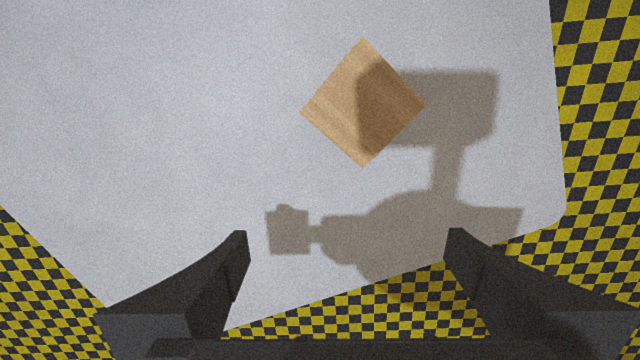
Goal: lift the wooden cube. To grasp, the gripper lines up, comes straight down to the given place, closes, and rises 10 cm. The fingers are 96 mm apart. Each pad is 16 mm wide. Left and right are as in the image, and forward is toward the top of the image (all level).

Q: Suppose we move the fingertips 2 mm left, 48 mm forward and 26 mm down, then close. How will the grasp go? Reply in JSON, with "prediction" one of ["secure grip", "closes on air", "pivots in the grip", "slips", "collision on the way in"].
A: {"prediction": "slips"}

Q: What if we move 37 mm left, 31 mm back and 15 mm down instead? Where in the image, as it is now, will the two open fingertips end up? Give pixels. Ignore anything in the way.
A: [199, 272] and [360, 270]

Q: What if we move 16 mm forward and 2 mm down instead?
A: [246, 216] and [450, 213]
